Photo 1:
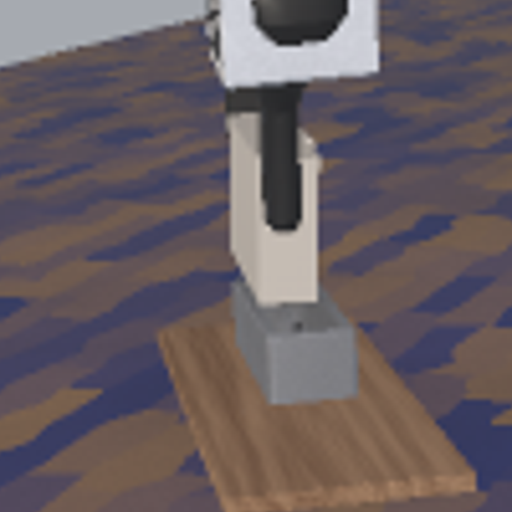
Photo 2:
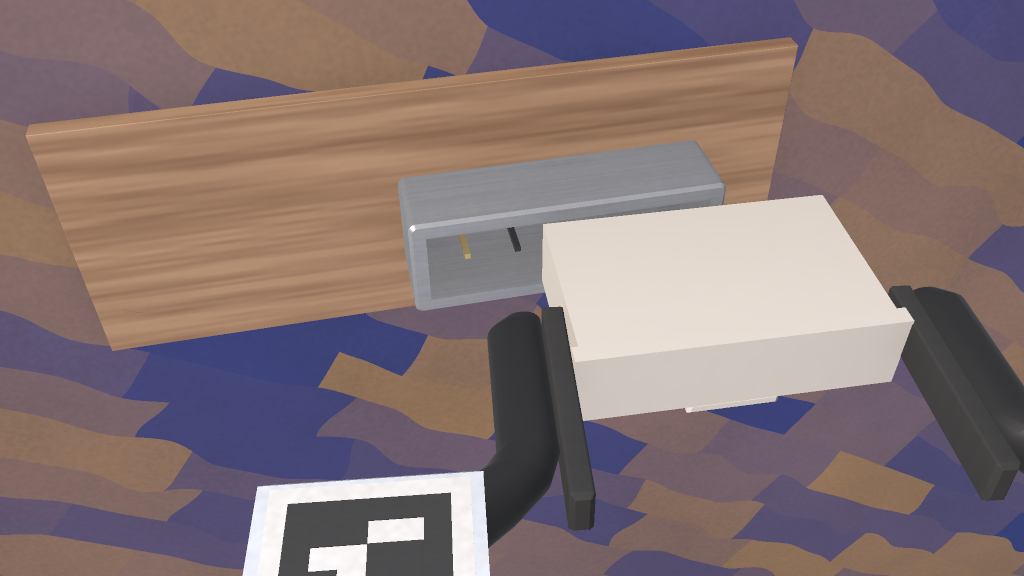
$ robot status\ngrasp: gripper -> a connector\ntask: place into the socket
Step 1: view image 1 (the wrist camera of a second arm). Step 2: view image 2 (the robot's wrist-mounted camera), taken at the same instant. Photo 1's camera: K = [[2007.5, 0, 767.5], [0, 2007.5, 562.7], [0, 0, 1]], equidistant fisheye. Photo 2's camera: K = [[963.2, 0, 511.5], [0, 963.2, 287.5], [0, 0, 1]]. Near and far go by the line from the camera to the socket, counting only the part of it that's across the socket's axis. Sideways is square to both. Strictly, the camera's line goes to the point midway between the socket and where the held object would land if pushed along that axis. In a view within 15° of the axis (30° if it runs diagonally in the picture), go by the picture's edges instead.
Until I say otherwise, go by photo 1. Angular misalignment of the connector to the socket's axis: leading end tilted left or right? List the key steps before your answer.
Leading end at [271, 274]
10 mm back along its center line: [271, 211]
If it were straight, that would be at [269, 210]
The difference has a component of 2.0 px right
At about 6.56 px/mm, that's 2.0 / 6.56 = 0.3 mm
Its back end leans asin(0.3 / 10) = 2° that way, so its leading end points left
So: left

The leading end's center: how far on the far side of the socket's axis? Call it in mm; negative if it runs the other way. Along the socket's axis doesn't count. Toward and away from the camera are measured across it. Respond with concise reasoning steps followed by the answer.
Photo 1: leading end at [271, 274], socket at [291, 303]
Photo 2: leading end at [680, 236], socket at [570, 249]
Let g be the gap along the axis, d the offset away from photo 1's camera, and s the offset to the right in photo 1
s ≈ -2.8 mm
In photo 1 it looks 4.5 mm out along the axis: 0.97 g + 0.23 d = 4.5
In photo 2 it looks 12.5 mm across the axis (right is positive): 0.89 d - 0.45 s = 12.5
Solving: g = 1.6 mm, d = 12.6 mm
So: 12.6

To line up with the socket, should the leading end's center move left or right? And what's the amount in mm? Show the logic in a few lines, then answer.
Leading end at [271, 274], socket at [291, 303]
Gap along the axis ≈ 1.6 mm
Pushed straight in, it lands at [271, 284]
Its miss has a component of 18.5 px left
Scale that way ≈ 6.62 px/mm
Offset = 18.5 / 6.62 = 2.8 mm
So: right, 2.8 mm

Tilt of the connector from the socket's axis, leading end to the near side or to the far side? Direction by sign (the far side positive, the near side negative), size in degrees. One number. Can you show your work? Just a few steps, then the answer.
If it were straight, the connector would be seen about 77° from end-on
It's seen about 74° from end-on
Its back end leans 77 - 74 = 3° to the near side, so its leading end points to the far side
So: 3
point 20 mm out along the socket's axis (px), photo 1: [286, 169]
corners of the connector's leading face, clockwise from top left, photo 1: [230, 249], [282, 246], [316, 303], [259, 306]
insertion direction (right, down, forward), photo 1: [-0.03, 0.93, 0.36]
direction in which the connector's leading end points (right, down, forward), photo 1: [-0.07, 0.91, 0.40]
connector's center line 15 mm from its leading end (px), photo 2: [719, 324]
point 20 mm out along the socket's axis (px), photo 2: [619, 369]
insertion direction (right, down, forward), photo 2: [-0.21, -0.64, 0.74]
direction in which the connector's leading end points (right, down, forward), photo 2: [-0.15, -0.67, 0.73]
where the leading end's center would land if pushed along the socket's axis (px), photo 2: [675, 228]
